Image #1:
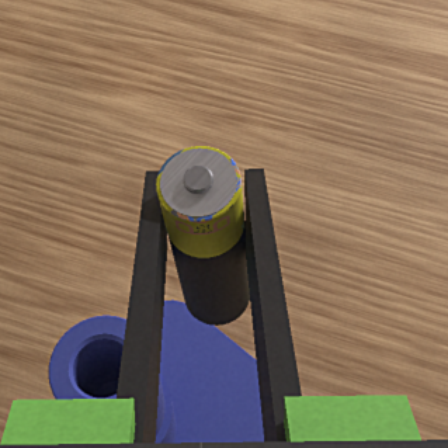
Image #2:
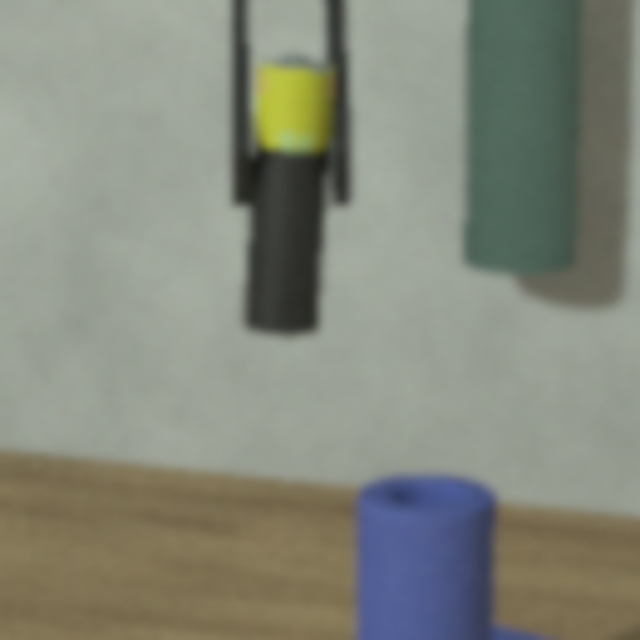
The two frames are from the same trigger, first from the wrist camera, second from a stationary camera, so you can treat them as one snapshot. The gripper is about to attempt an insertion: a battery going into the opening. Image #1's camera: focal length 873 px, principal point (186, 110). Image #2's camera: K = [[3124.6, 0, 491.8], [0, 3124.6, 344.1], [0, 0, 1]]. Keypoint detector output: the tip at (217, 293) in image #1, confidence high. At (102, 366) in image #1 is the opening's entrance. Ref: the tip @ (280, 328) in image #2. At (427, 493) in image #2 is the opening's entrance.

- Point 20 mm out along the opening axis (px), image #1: (91, 336)
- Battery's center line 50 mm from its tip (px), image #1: (198, 181)
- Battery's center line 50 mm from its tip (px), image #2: (296, 63)
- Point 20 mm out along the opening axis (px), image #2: (429, 392)
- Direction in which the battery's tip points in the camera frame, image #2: [-0.07, 0.97, 0.21]
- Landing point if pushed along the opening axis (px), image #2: (279, 499)
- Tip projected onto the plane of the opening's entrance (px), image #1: (218, 349)
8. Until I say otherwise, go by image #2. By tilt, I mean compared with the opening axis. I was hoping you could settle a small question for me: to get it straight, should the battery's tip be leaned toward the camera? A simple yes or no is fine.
No
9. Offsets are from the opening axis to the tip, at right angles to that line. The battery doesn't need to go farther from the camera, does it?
Yes, it does.
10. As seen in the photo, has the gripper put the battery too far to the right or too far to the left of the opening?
It has put it too far to the left.
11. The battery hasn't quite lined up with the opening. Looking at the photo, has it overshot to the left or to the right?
It has overshot to the left.
